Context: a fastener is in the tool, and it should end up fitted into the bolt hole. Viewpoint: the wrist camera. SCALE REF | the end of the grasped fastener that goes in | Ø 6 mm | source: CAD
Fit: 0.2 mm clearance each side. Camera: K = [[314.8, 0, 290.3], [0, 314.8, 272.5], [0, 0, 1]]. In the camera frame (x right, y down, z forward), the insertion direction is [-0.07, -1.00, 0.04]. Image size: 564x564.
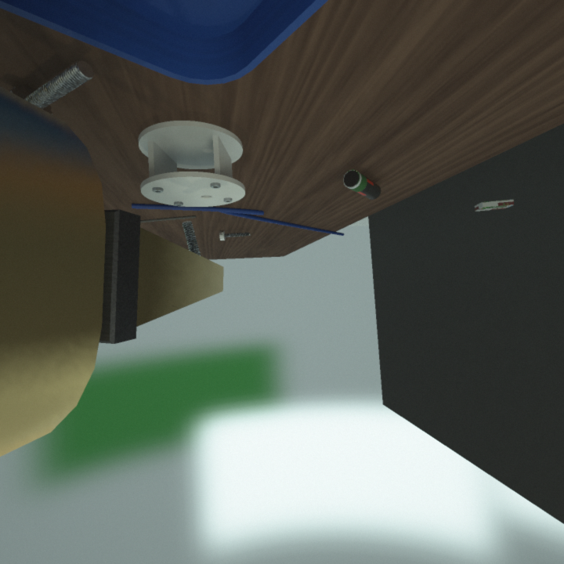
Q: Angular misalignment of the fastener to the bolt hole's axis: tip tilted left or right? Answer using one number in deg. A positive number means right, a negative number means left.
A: -11

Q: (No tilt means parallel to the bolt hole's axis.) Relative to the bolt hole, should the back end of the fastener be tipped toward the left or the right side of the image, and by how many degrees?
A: Toward the left side, 11 degrees

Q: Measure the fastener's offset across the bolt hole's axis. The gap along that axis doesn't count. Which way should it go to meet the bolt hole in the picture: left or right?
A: Right

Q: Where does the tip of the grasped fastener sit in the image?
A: (186, 222)

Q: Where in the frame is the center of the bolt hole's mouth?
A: (206, 197)

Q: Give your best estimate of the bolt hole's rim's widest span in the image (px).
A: 10

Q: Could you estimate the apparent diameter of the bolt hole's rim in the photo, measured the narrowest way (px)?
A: 3

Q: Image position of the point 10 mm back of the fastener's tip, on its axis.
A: (191, 238)

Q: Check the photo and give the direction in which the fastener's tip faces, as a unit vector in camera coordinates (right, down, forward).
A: [-0.28, -0.96, 0.08]

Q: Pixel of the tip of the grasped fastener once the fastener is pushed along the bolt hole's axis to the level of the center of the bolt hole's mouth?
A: (185, 194)

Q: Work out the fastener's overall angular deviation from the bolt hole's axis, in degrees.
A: 13
